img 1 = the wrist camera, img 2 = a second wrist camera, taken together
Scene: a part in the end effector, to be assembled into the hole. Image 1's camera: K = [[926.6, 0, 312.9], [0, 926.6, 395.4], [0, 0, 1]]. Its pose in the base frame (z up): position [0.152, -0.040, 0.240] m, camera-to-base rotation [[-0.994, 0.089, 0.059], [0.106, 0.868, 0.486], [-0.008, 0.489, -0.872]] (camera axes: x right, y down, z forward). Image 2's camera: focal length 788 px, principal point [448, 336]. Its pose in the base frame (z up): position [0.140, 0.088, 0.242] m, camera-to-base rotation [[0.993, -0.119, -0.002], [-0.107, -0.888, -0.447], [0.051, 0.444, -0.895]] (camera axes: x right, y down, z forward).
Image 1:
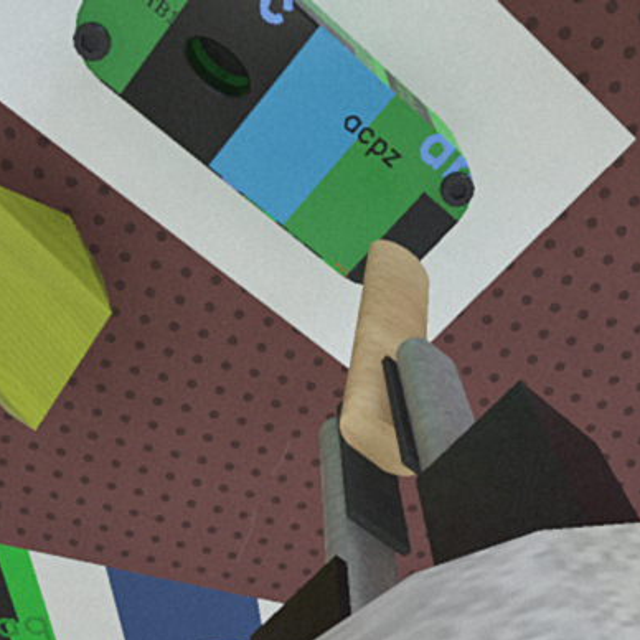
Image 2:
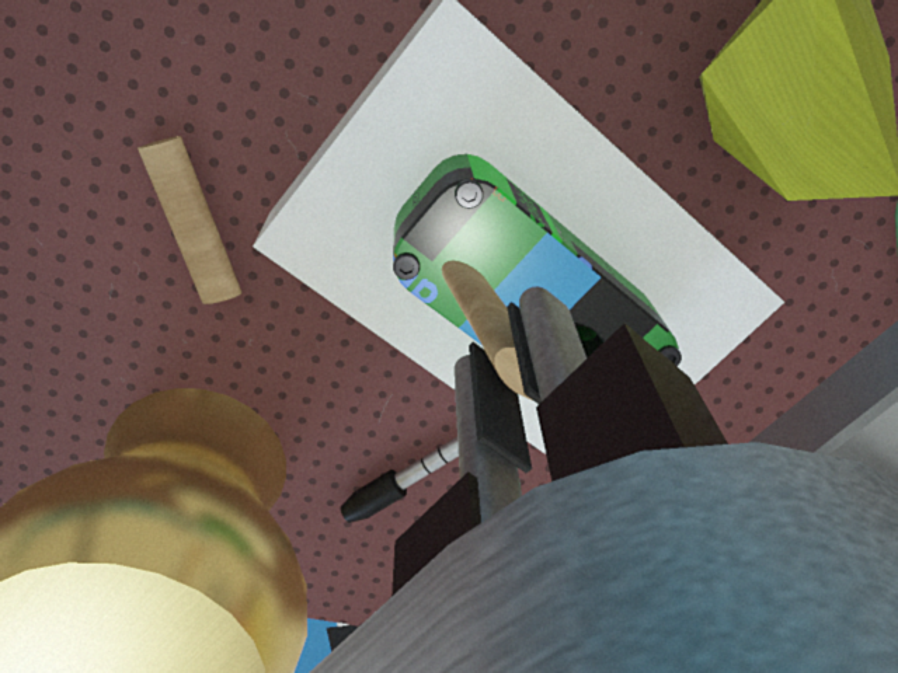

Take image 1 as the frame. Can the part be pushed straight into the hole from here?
No. Tilt the part's rear end 7° right and 6° toward the top of the picture, pivoting on its leading end. Move the part 33.7 mm left and 29.1 mm toward the top of the picture. Then guide it straight in.
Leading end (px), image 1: [399, 266]
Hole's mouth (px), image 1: [216, 68]
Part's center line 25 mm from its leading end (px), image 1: [391, 339]
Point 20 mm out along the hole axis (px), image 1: [205, 89]
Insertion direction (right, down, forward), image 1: [0.01, -0.49, 0.87]
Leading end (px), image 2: [466, 281]
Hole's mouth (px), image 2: [585, 342]
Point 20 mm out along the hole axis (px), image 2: [602, 379]
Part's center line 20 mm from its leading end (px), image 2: [486, 311]
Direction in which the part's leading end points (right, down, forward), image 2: [-0.17, -0.35, 0.92]
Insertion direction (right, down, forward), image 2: [-0.05, -0.44, 0.89]
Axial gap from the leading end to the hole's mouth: 26.9 mm
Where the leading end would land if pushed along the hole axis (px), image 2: [459, 240]
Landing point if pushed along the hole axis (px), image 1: [389, 218]
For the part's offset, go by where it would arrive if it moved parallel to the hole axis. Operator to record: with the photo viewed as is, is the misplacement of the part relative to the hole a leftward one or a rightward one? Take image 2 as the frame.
Leftward
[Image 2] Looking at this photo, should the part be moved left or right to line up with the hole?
It should be moved right.
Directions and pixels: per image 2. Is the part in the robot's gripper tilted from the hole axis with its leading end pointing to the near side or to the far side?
Far side
